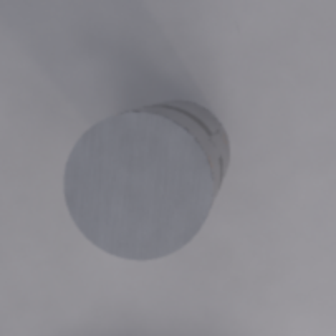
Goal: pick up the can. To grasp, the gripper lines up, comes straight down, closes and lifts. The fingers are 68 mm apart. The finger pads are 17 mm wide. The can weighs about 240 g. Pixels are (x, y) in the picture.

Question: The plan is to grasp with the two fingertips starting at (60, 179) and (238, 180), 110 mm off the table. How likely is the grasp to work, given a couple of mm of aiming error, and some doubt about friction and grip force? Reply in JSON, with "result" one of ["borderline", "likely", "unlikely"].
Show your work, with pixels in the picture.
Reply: Way in: clear.
The fingers overlap it by 24 mm from their tips.
Width at the pads: 52 mm
Once gripped, the pads press on it head-on.
Weight: about 240 g
Center of mass: (162, 166), 0 mm horizontally from the middle of where it's gripped
The pads can hold that.
Answer: {"result": "likely"}
